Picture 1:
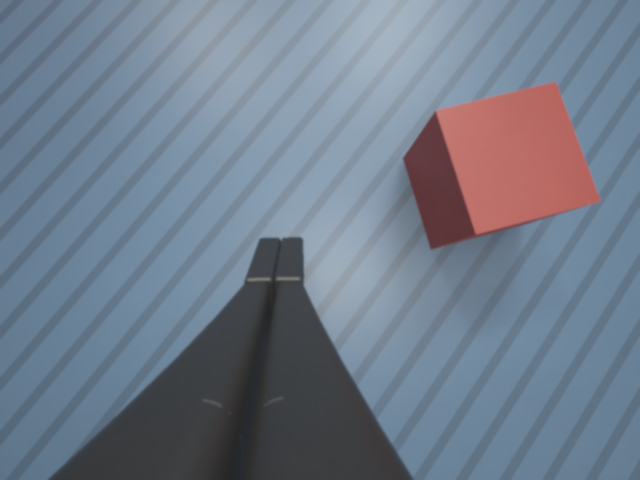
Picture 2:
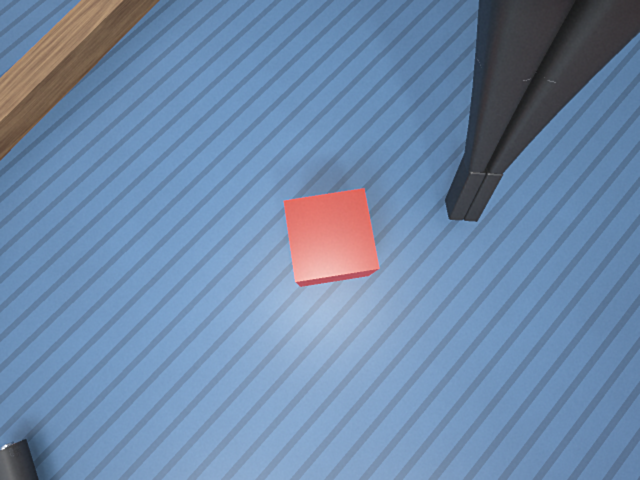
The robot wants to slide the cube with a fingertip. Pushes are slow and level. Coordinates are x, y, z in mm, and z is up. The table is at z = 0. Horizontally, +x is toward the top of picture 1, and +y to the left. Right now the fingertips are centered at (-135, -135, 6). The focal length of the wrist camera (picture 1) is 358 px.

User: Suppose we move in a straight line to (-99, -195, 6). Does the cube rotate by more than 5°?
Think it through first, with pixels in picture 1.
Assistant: The push goes from (282, 257) to (442, 166).
In picture 1, it goes mostly right.
The center of mass is at (485, 176). Projected to the push's height, it's at (468, 187).
The push's line passes above the center of mass.
Pushing right, above the center of mass, turns it clockwise.
Answer: Yes.
